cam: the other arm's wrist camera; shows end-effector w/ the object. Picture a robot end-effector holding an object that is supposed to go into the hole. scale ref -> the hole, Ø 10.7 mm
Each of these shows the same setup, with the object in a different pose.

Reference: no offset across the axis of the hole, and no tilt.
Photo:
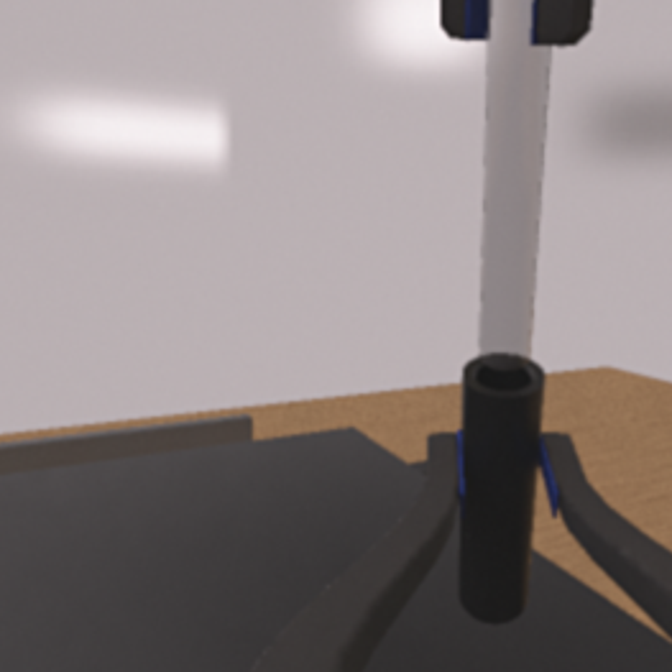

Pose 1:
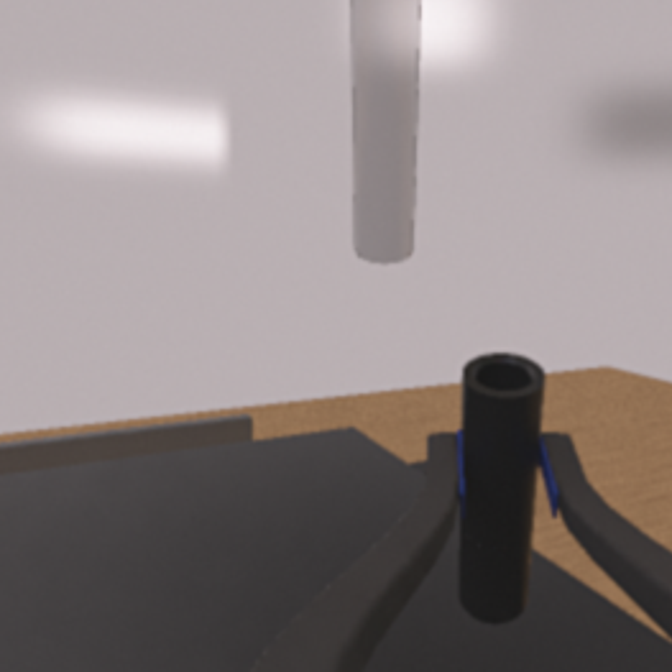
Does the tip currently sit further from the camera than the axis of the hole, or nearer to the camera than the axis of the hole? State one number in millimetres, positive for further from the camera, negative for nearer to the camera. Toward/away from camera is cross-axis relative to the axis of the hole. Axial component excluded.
-6.3
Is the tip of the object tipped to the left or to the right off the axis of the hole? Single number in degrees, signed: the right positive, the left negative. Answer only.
-3
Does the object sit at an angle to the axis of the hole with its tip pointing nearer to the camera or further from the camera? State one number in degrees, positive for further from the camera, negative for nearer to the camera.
1
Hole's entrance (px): (503, 373)
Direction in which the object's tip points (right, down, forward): [-0.05, 0.90, 0.44]
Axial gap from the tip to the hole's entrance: 27.1 mm

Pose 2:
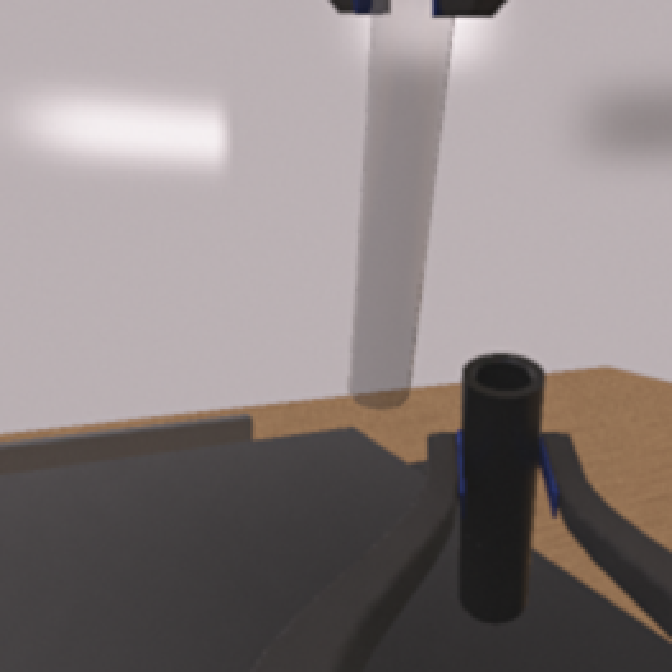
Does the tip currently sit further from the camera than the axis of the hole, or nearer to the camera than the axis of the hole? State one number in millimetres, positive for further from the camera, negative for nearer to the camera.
-18.8
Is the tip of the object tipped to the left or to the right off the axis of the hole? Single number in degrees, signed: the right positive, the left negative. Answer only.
-7
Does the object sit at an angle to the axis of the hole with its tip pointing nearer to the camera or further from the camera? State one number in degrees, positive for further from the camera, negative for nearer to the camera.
3
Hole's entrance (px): (503, 373)
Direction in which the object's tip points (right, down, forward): [-0.12, 0.87, 0.48]
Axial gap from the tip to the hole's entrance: 8.2 mm

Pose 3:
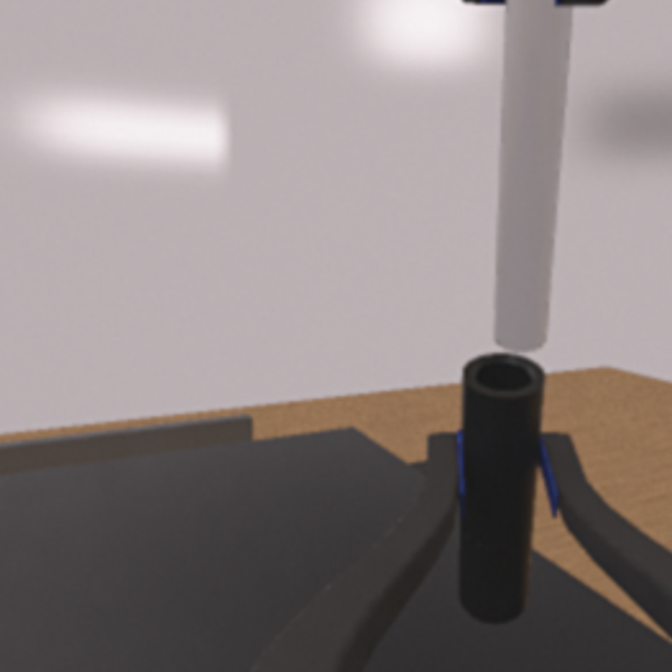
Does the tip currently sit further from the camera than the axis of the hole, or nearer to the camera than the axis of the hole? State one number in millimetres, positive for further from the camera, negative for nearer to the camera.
-2.0
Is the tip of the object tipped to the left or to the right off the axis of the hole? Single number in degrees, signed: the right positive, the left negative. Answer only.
0
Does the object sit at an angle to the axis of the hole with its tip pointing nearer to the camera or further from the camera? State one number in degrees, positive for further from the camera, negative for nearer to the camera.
0
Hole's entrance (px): (503, 373)
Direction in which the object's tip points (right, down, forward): [0.00, 0.90, 0.43]
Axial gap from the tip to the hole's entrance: 8.6 mm

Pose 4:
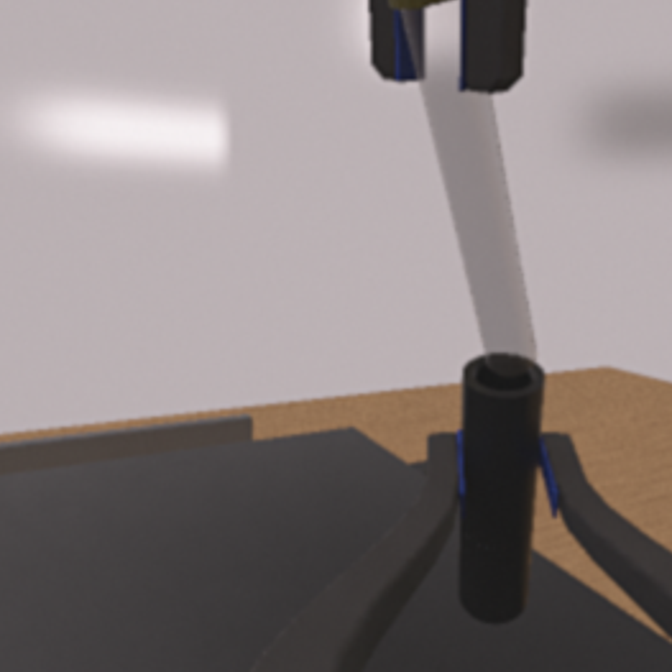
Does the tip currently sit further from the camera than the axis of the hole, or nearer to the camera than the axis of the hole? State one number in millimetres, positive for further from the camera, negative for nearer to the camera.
2.2
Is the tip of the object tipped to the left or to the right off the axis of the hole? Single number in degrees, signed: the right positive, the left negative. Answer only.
11
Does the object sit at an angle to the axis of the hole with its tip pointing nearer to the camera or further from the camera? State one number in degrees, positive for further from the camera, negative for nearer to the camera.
14
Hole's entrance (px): (503, 373)
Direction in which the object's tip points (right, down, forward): [0.22, 0.77, 0.60]
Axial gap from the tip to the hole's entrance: 1.8 mm
